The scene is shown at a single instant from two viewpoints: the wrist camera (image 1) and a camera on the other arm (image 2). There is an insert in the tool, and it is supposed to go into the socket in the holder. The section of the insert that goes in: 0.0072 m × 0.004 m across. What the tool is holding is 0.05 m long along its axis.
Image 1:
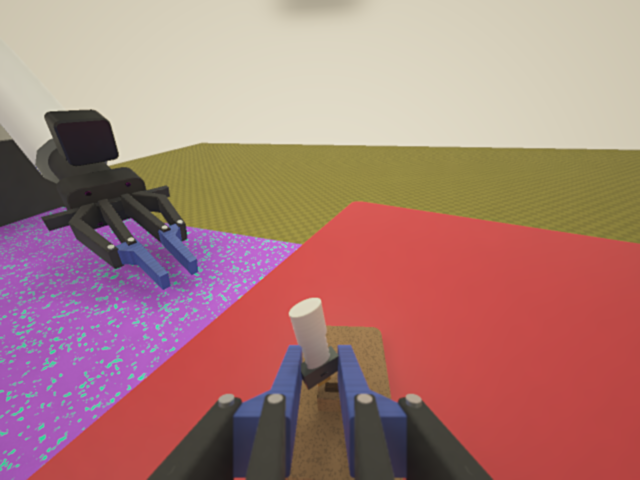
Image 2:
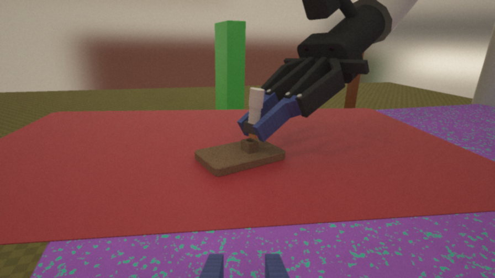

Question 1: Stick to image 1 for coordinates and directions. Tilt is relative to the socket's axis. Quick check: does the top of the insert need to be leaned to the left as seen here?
No.

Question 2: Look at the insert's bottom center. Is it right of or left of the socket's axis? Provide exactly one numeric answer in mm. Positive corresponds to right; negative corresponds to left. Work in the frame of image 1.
-5

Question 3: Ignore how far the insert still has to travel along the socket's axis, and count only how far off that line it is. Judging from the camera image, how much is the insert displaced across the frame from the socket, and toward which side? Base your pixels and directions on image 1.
5 mm toward the left

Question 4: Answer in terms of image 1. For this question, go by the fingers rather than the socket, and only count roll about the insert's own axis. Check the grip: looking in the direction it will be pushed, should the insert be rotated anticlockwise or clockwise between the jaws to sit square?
It should be rotated clockwise between the jaws.

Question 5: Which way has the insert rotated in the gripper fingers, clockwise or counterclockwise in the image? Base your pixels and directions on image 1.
Counterclockwise

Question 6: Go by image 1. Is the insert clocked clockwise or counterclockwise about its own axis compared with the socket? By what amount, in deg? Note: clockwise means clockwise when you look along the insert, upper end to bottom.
Counterclockwise, 34°

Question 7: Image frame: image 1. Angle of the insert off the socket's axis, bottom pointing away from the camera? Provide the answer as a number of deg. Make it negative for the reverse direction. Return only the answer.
0
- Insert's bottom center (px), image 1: [323, 380]
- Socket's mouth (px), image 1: [332, 387]
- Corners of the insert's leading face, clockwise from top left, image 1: [314, 380], [327, 372], [331, 379], [318, 387]
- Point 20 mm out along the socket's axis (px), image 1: [331, 362]
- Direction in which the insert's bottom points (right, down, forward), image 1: [0.15, 0.86, 0.49]
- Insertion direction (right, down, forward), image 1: [0.05, 0.87, 0.50]
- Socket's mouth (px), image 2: [249, 140]
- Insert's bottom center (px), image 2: [252, 137]
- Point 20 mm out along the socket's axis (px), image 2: [250, 122]
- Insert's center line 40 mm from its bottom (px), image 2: [256, 98]
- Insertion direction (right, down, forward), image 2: [-0.02, 0.94, 0.35]
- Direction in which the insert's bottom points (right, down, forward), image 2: [-0.08, 0.90, 0.42]
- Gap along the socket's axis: 5 mm
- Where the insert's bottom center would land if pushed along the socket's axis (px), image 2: [252, 142]
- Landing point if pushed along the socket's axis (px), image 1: [323, 386]

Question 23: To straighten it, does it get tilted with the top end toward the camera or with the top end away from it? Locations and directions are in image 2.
Top away

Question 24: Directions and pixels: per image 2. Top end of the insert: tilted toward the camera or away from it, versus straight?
Toward
